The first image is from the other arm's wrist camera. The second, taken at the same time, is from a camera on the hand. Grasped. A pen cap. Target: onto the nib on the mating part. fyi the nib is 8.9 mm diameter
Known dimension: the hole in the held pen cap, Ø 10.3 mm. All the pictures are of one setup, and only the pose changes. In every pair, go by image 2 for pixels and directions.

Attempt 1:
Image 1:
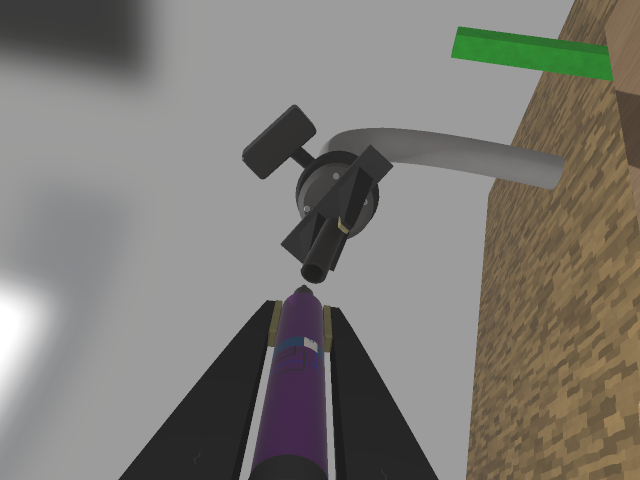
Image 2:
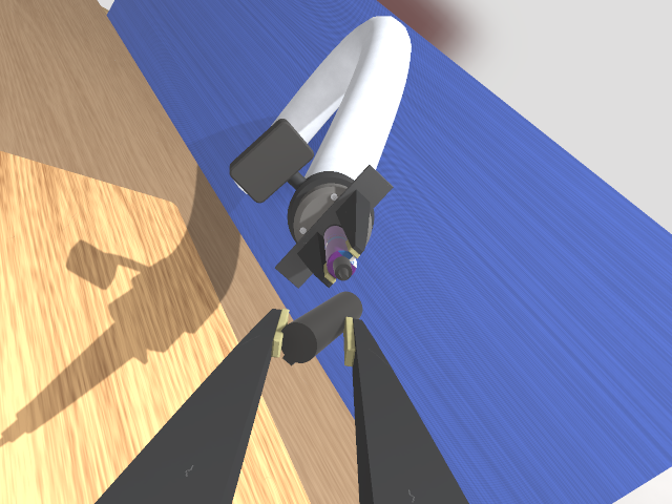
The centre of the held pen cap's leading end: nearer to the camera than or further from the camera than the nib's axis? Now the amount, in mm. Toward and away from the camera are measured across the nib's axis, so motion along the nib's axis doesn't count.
Further, 4.3 mm
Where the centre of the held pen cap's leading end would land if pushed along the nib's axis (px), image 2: [343, 287]
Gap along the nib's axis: 27.4 mm

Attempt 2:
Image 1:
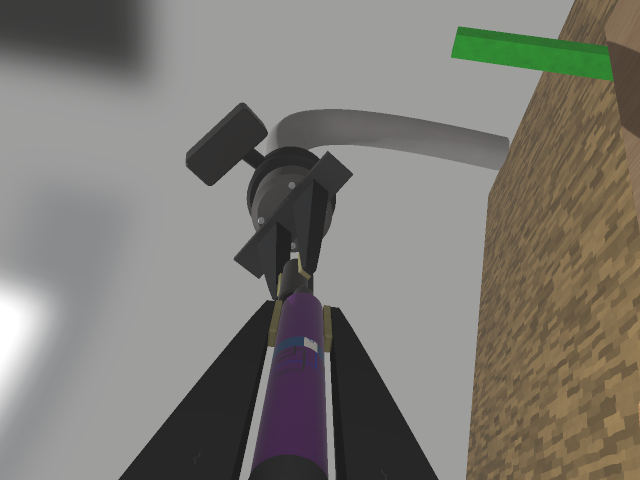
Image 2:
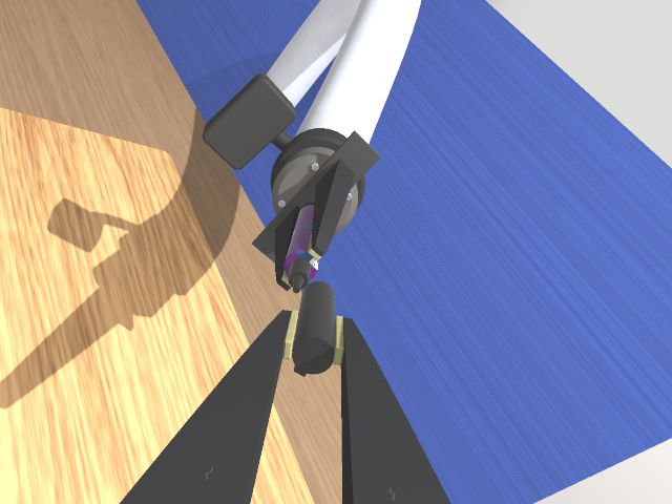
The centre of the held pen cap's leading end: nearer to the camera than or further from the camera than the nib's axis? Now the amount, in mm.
Further, 1.1 mm
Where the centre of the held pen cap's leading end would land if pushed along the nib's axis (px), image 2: [318, 295]
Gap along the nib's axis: 0.2 mm

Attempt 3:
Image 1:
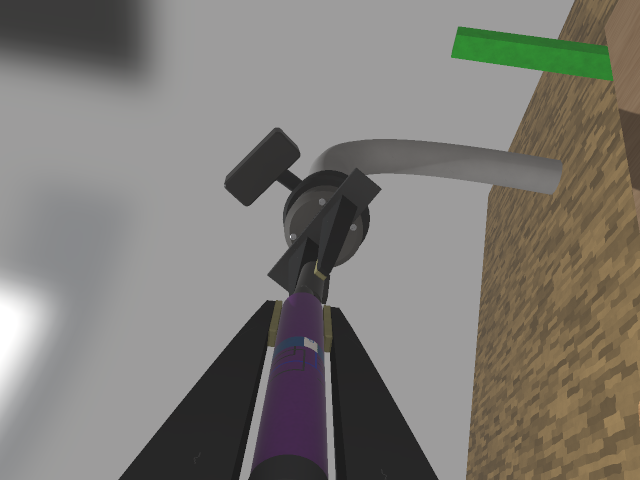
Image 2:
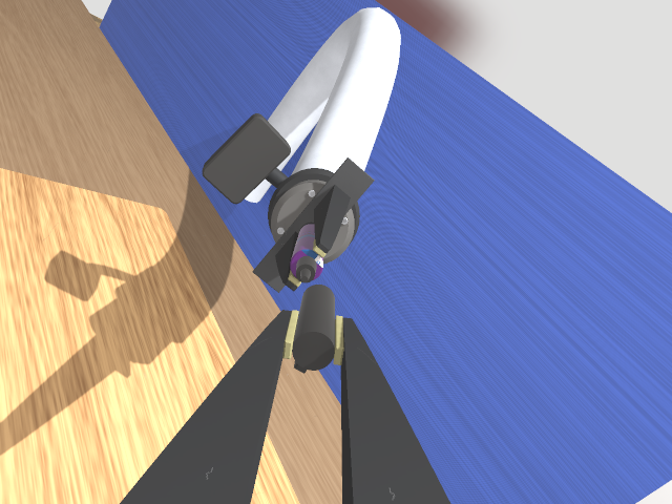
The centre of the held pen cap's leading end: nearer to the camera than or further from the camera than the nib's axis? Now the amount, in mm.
Further, 6.3 mm
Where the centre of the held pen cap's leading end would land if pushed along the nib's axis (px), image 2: [318, 296]
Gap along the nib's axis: 4.6 mm

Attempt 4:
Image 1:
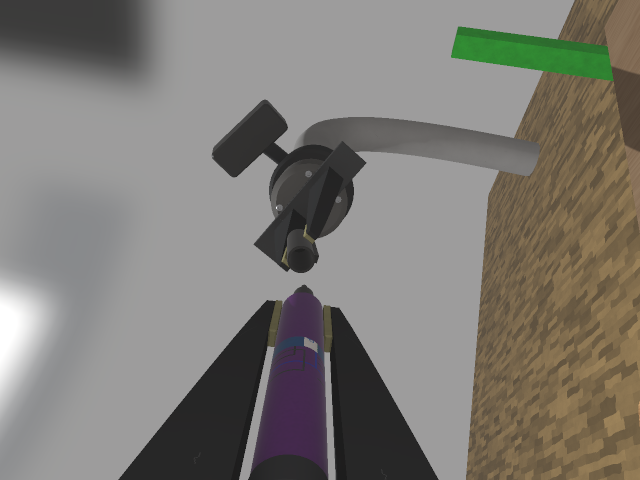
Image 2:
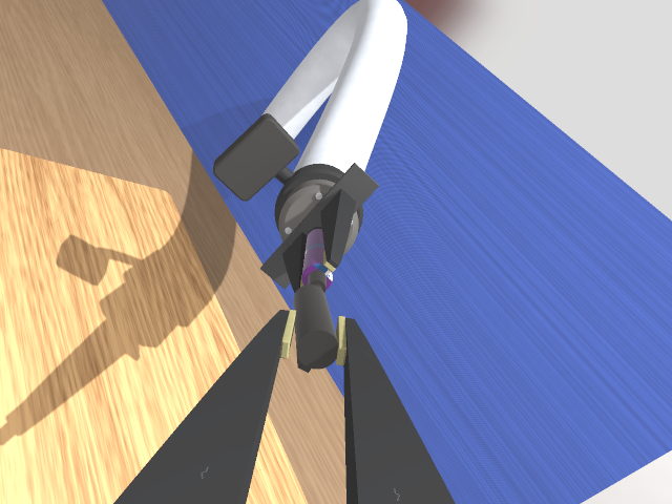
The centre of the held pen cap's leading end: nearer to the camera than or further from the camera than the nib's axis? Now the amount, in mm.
Nearer, 5.6 mm
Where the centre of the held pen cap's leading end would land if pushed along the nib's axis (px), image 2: [310, 283]
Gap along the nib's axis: 19.7 mm
